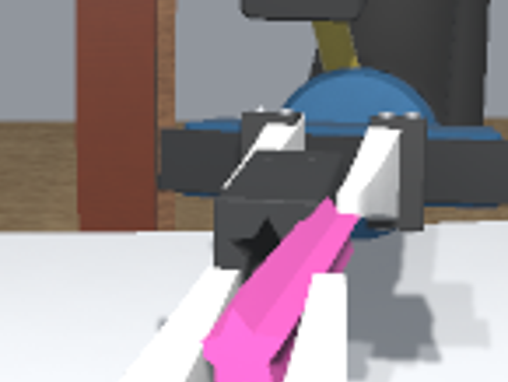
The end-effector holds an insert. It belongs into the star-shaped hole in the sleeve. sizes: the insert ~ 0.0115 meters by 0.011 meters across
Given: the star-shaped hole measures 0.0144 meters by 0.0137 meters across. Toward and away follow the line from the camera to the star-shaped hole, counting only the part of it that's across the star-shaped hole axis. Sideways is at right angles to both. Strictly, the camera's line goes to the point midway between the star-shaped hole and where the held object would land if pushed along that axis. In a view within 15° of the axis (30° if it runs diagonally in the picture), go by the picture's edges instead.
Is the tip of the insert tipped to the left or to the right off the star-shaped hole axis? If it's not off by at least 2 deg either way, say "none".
right

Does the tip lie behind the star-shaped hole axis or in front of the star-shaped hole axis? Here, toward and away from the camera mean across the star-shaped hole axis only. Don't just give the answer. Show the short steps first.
Tip at (331, 228), star-shaped hole at (267, 255)
Gap along the axis ≈ 0.8 mm
Pushed straight in, it lands at (331, 226)
Its miss has a component of 52.6 px toward the viewer
Scale that way ≈ 4.96 px/mm
Offset = 52.6 / 4.96 = 10.6 mm
Final answer: in front

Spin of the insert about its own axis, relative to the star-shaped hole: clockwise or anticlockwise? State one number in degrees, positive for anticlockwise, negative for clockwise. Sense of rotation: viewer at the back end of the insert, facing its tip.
8

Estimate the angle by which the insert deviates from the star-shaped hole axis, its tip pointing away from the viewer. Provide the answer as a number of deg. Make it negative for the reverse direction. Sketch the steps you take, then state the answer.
Tip at (331, 228)
50 mm back along its center line: (282, 297)
If it were straight, that would be at (294, 330)
The difference has a component of 24.6 px toward the viewer
At about 6.44 px/mm, that's 24.6 / 6.44 = 3.8 mm
Its back end leans asin(3.8 / 50) = 4° that way, so its tip points away from the viewer
Final answer: 4
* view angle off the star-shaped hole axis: 21 deg
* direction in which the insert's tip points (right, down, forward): [0.08, -0.05, 1.00]
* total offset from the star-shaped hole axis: 13.9 mm
